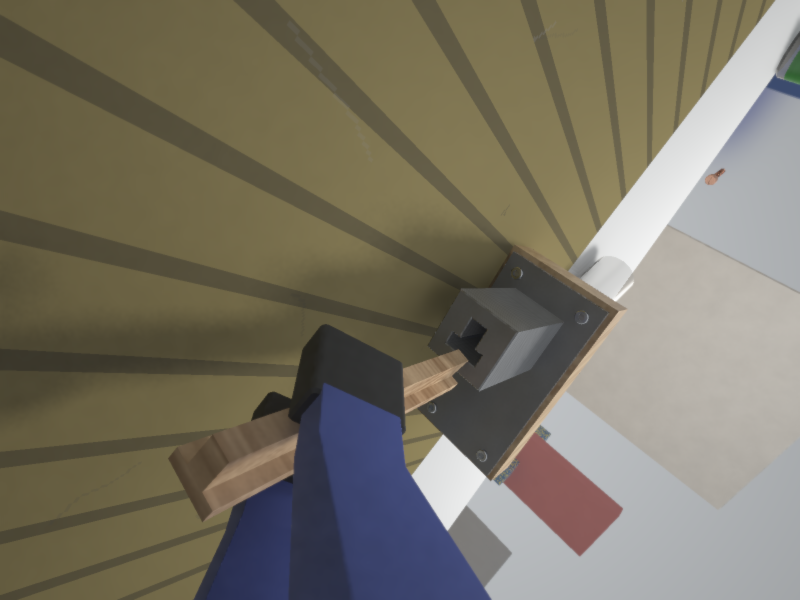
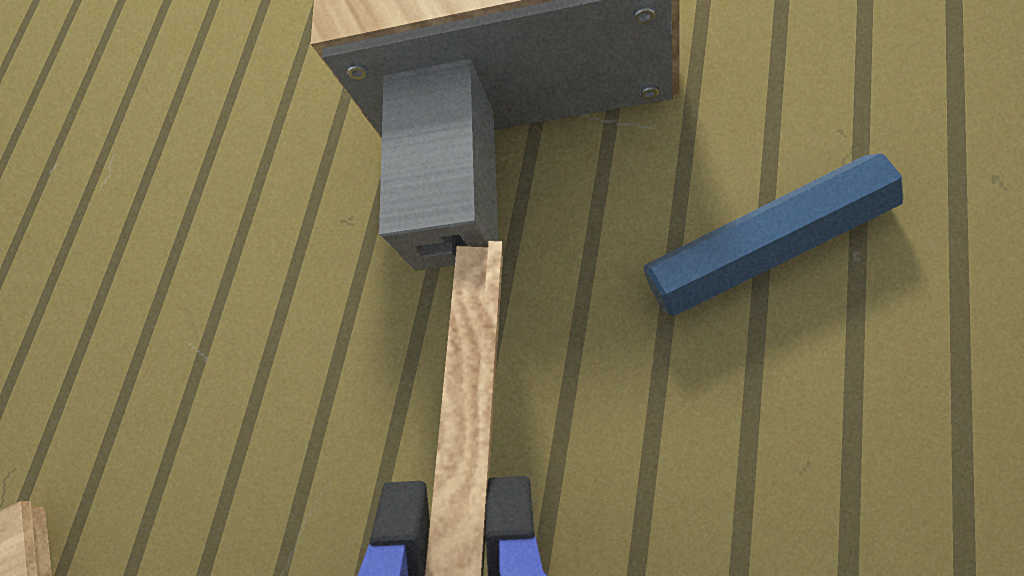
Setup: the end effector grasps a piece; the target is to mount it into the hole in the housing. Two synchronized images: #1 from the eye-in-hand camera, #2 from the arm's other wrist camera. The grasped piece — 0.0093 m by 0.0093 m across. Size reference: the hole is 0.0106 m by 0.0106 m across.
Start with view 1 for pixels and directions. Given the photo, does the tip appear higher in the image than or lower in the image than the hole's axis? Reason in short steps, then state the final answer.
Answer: Tip at (451, 365), hole at (469, 339)
Gap along the axis ≈ 2.1 mm
Pushed straight in, it lands at (455, 364)
Its miss has a component of 20.9 px down in the image
Scale that way ≈ 3.66 px/mm
Offset = 20.9 / 3.66 = 5.7 mm
So: lower
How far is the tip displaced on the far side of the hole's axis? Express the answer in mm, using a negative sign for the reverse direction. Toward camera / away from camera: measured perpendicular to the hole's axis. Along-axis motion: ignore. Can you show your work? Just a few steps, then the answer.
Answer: View 1: tip at (451, 365), hole at (469, 339)
View 2: tip at (479, 251), hole at (442, 248)
Let g be the gap along the axis, d the offset away from view 1's camera, and s the offset downward in view 1
s ≈ 5.7 mm
In view 1 it looks 6.2 mm out along the axis: 0.47 g + 0.88 d - 0.04 s = 6.2
In view 2 it looks 0.6 mm out along the axis: 0.91 g + 0.15 d - 0.38 s = 0.6
Solving: g = 2.0 mm, d = 6.2 mm
So: 6.2
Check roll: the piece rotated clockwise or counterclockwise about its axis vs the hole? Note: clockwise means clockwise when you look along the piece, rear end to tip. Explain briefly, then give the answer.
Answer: Across its tip, its midline runs from (441, 352) to (462, 379)
Matched to the hole, that would run from (439, 355) to (465, 376)
So it's rolled about 13° clockwise
So: clockwise
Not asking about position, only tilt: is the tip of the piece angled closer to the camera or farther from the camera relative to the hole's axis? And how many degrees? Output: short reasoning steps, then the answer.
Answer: Tip at (451, 365)
50 mm back along its center line: (345, 409)
If it were straight, that would be at (319, 404)
The difference has a component of 23.4 px closer to the camera
At about 3.83 px/mm, that's 23.4 / 3.83 = 6.1 mm
Its rear end leans asin(6.1 / 50) = 7° that way, so its tip points farther from the camera
So: farther, 7°
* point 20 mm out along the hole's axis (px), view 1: (430, 347)
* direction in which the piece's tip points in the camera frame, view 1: [0.48, -0.03, 0.88]
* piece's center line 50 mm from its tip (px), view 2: (460, 500)
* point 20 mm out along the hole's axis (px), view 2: (443, 339)
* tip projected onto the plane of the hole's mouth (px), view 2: (479, 242)
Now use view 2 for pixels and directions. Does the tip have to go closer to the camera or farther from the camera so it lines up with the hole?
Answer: farther
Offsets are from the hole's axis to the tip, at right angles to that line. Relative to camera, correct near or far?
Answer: Far
